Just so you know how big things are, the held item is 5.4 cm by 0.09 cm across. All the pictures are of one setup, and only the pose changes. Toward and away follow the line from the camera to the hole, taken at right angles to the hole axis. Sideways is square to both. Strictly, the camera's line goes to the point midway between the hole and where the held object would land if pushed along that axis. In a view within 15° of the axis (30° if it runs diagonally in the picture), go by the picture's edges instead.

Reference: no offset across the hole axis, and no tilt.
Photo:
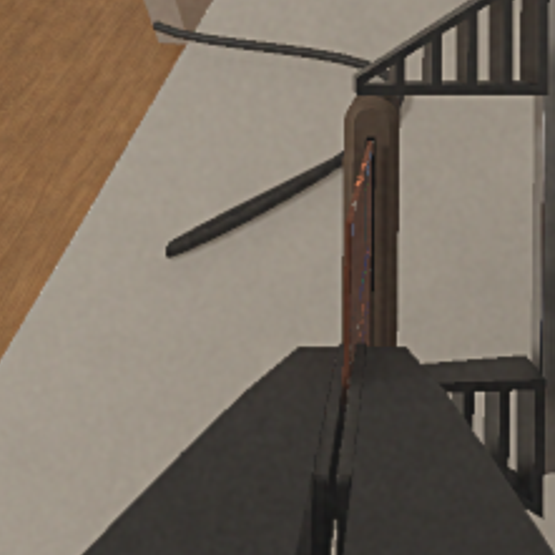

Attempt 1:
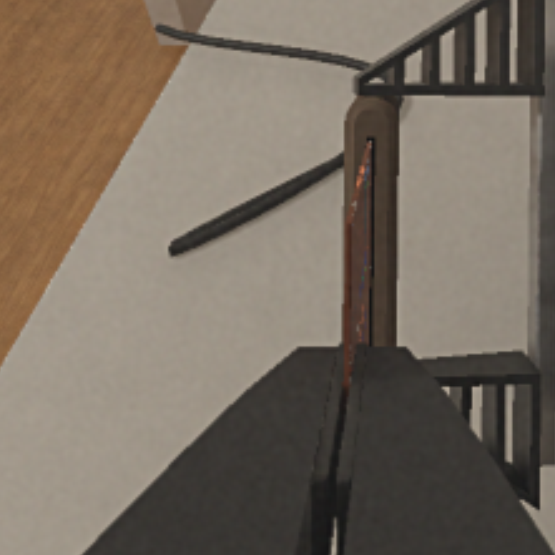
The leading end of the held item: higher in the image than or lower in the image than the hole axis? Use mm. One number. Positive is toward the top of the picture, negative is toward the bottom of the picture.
+0.4

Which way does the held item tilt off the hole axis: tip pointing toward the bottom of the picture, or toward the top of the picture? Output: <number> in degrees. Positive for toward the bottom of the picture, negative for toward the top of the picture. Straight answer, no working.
0

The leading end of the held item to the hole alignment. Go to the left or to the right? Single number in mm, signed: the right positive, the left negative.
0.0

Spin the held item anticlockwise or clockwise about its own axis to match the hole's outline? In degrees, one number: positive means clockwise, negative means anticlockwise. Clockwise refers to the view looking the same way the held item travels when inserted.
0

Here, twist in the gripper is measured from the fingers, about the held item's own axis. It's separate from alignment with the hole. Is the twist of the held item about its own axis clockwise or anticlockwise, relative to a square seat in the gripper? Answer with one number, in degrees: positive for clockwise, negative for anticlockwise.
0

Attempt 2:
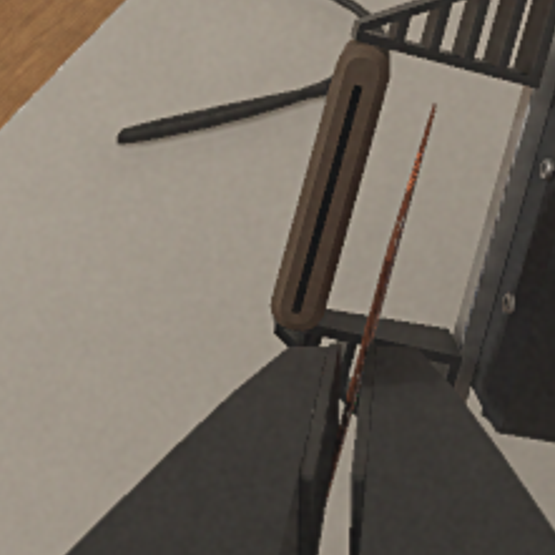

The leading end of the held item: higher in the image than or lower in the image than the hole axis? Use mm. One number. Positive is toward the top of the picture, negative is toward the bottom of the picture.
-2.5

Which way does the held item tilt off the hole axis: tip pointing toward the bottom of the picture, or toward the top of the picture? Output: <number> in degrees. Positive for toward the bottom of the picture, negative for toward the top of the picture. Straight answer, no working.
-5

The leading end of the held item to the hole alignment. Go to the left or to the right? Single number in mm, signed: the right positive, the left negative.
-18.1

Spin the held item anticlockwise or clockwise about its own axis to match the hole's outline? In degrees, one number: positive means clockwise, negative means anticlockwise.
+1

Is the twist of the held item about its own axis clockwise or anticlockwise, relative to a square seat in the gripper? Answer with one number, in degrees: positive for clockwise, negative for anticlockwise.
+14

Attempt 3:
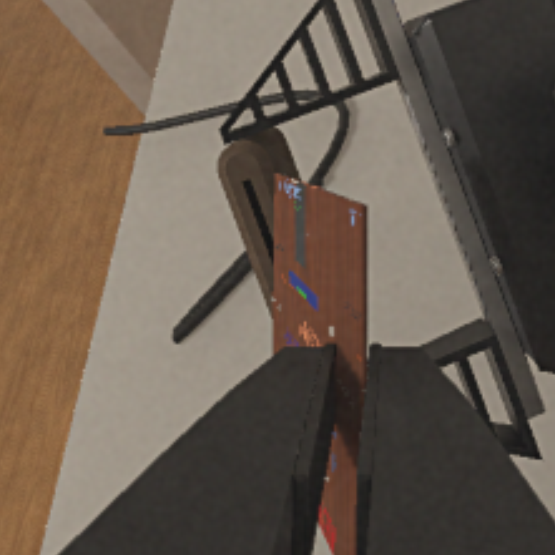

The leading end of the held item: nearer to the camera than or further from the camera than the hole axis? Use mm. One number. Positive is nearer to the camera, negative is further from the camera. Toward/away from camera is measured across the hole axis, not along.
+1.9

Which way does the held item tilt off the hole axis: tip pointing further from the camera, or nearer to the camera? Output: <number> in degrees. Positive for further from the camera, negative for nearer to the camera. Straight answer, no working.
+12

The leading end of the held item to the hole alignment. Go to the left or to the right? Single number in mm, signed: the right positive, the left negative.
+1.8

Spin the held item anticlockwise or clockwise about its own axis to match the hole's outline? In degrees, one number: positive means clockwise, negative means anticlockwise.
-21

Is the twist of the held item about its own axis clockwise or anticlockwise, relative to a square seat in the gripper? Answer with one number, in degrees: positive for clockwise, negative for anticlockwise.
-1

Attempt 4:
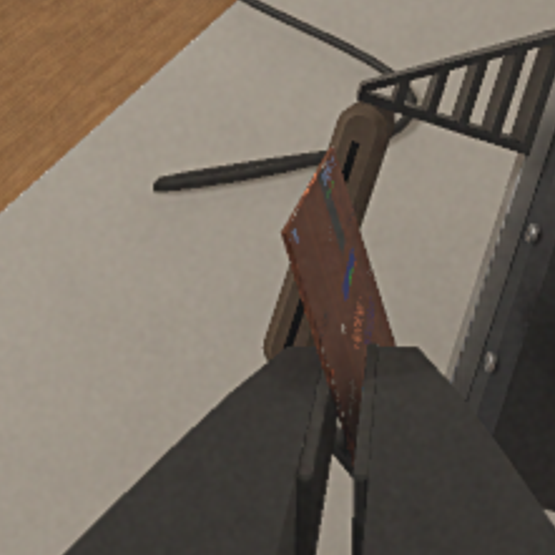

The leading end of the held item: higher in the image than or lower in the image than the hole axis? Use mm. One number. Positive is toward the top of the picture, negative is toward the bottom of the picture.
+1.4

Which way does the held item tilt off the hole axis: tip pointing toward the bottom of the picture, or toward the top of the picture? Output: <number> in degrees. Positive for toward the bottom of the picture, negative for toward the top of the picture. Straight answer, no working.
-1

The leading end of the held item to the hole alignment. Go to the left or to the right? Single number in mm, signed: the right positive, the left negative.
-13.1

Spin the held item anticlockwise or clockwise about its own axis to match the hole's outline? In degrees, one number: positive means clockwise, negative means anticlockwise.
+36

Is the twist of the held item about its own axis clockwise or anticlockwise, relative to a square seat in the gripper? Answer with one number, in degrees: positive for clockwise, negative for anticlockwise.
-18

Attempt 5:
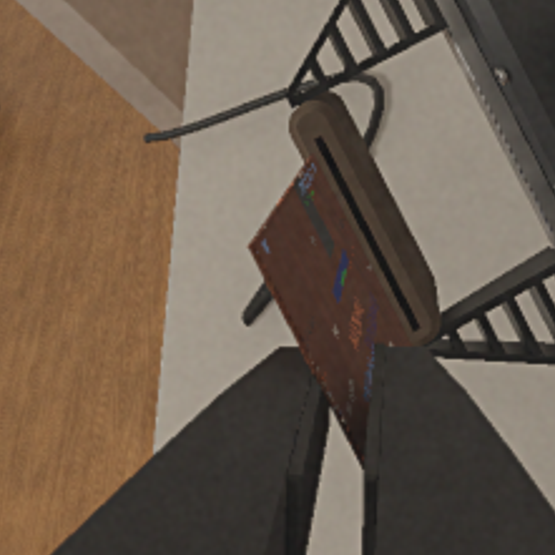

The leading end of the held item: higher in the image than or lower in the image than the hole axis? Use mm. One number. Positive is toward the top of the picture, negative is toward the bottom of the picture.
-0.3

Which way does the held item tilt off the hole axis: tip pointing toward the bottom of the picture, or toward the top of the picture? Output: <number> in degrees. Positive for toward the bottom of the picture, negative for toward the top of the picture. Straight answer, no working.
0

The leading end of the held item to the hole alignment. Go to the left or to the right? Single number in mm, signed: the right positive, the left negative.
-0.5

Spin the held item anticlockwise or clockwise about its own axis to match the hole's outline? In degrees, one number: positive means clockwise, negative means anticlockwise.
0

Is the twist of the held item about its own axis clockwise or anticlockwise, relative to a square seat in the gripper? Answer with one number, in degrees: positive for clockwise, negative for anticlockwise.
-28
